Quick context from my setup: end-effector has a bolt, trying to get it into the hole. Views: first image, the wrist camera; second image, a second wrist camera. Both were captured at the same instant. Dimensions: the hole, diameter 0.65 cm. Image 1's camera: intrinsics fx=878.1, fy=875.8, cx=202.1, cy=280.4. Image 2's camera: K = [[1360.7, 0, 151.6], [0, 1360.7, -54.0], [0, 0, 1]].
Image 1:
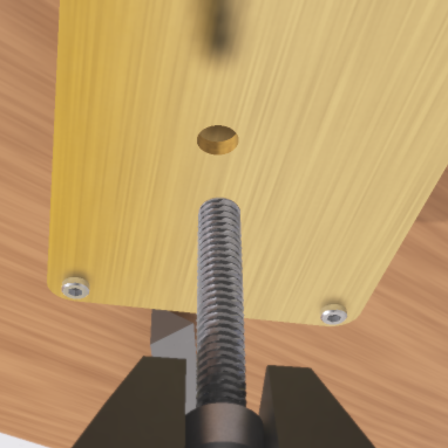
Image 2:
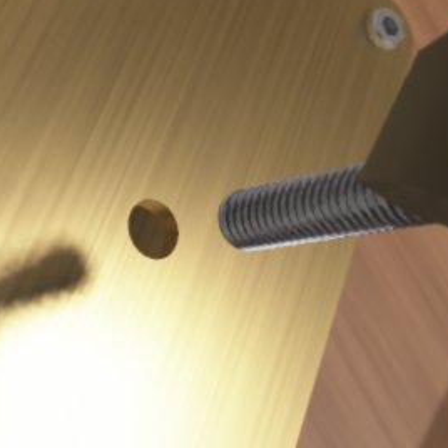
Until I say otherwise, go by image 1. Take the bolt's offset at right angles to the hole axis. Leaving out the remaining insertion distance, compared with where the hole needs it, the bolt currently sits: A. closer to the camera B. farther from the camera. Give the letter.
A

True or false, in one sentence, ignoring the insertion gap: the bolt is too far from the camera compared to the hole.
False, it is not too far from the camera.

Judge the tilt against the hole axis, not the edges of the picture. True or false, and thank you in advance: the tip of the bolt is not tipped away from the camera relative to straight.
False
